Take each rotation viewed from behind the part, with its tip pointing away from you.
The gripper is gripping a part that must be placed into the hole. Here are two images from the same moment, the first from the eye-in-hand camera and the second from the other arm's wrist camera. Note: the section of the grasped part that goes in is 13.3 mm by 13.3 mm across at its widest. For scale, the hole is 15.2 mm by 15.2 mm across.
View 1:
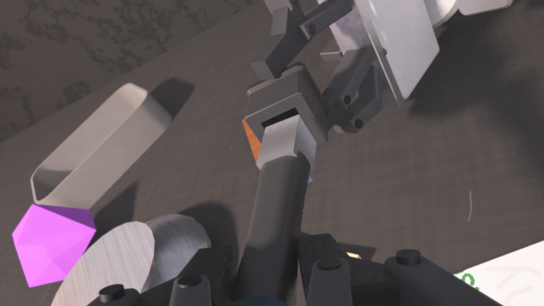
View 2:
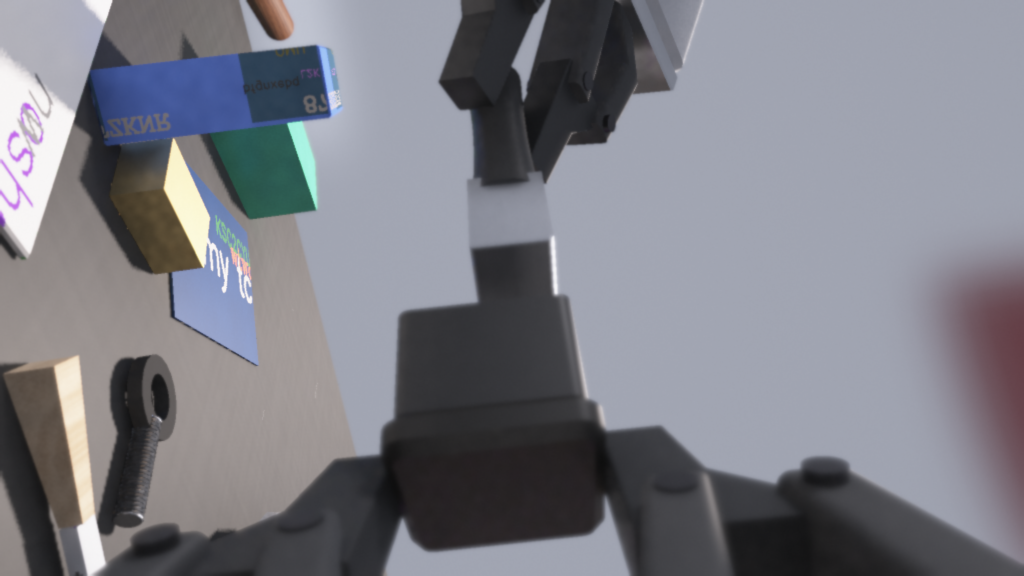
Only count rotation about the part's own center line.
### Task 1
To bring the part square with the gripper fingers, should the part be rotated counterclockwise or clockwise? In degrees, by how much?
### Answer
clockwise, 24 deg
